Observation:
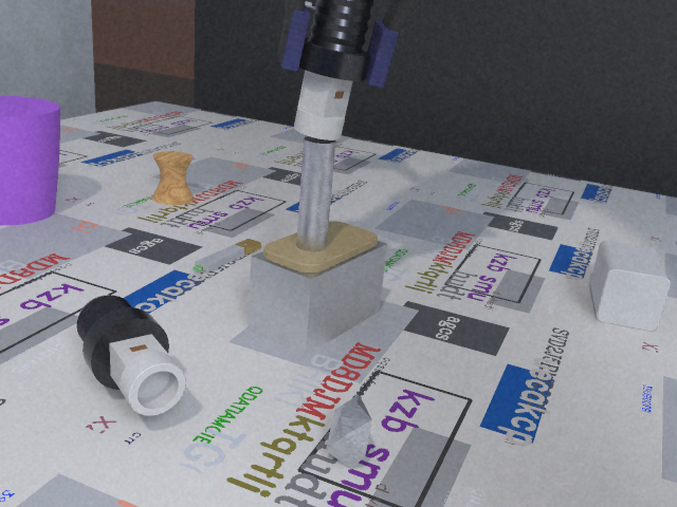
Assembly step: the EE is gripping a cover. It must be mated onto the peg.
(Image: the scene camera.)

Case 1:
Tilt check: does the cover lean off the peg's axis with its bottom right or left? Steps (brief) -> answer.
Bottom at [317, 132]
50 mm back along its center line: [341, 18]
If it were straight, that would be at [326, 15]
The difference has a component of 15.4 px right
At about 2.38 px/mm, that's 15.4 / 2.38 = 6.5 mm
Its top leans asin(6.5 / 50) = 7° that way, so its bottom points left
=> Left
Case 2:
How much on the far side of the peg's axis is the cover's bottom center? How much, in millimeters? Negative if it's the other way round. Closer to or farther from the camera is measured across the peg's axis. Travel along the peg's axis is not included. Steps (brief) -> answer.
Bottom at [317, 132], peg at [319, 139]
Gap along the axis ≈ 3.4 mm
Pushed straight on, it lands at [316, 140]
Its miss has a component of 0.8 px to the near side
Scale that way ≈ 0.51 px/mm
Offset = 0.8 / 0.51 = 1.6 mm
=> -1.6
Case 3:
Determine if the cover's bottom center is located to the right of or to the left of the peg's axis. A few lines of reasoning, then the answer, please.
Bottom at [317, 132], peg at [319, 139]
Gap along the axis ≈ 3.4 mm
Pushed straight on, it lands at [316, 140]
Its miss has a component of 3.4 px left
Scale that way ≈ 2.22 px/mm
Offset = 3.4 / 2.22 = 1.5 mm
=> Left
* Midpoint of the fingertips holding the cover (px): [330, 72]
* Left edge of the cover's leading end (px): [293, 127]
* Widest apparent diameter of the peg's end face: 32 px
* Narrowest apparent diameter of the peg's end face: 7 px
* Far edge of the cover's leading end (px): [317, 127]
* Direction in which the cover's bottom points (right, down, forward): [-0.22, 0.90, 0.39]
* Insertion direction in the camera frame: [-0.09, 0.92, 0.37]
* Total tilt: 8°
